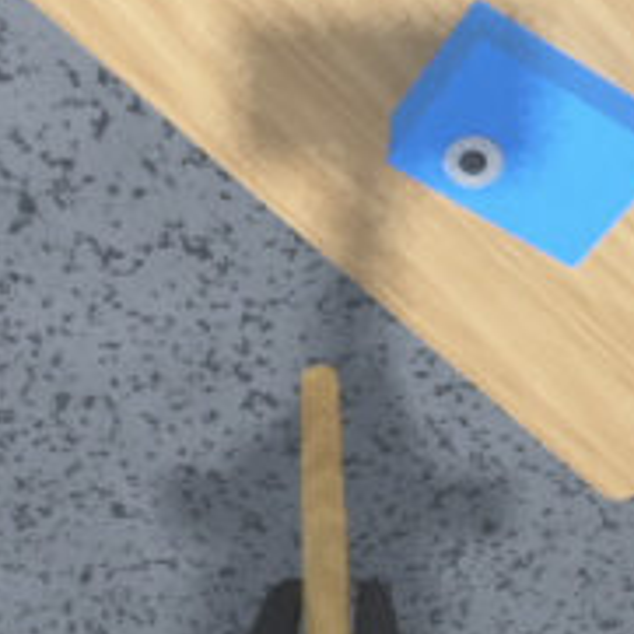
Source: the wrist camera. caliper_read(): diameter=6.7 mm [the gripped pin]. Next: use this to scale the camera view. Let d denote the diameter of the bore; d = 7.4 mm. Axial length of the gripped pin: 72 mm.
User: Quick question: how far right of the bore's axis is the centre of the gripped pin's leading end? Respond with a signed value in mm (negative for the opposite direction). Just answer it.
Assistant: -30.5
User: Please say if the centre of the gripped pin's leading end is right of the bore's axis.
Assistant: No
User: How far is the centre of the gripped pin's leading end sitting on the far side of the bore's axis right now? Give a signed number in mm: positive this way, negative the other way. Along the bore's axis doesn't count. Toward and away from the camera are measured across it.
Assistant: 1.9
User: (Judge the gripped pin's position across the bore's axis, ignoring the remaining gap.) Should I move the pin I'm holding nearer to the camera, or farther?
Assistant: I should move it nearer.
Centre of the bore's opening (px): [472, 162]
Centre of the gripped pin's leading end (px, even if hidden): [318, 376]
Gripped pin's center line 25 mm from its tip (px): [322, 483]
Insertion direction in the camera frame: [0.02, -0.48, 0.88]
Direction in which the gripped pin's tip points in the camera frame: [-0.11, -0.49, 0.87]
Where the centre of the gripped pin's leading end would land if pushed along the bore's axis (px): [351, 163]
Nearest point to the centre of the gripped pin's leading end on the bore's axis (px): [484, 376]
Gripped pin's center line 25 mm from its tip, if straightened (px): [302, 482]
